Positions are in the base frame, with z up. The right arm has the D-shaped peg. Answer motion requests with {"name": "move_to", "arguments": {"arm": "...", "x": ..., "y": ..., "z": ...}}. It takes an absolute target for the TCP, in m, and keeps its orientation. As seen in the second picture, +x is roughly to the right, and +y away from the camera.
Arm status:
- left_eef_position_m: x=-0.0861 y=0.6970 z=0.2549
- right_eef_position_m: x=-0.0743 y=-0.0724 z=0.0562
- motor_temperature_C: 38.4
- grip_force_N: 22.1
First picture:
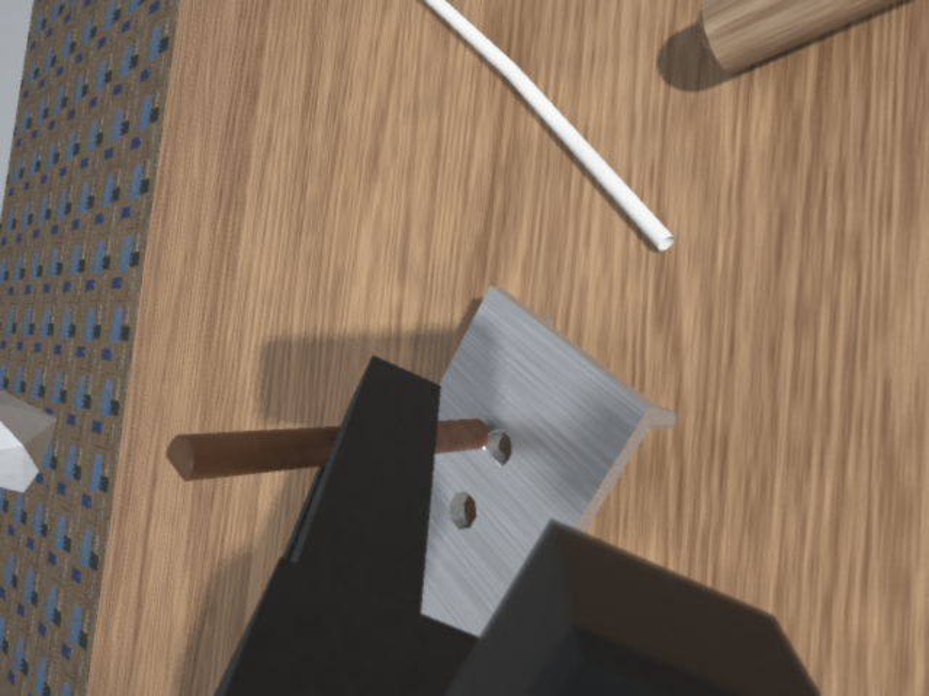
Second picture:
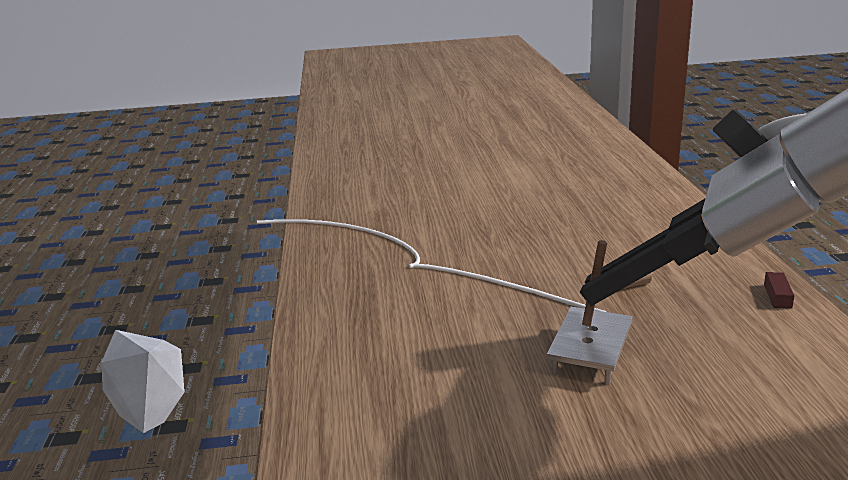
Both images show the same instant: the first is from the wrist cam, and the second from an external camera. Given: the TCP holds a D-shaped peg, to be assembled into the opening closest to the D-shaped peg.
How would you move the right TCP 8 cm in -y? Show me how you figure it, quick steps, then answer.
Now at x=-0.0743 y=-0.0724 z=0.0562
Move by x=0.0000 y=-0.0800 z=0.0000
x: -0.0743 + 0.0000 = -0.0743
y: -0.0724 - 0.0800 = -0.1524
z: 0.0562 + 0.0000 = 0.0562
So: {"name": "move_to", "arguments": {"arm": "right", "x": -0.0743, "y": -0.1524, "z": 0.0562}}
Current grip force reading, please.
22.1 N
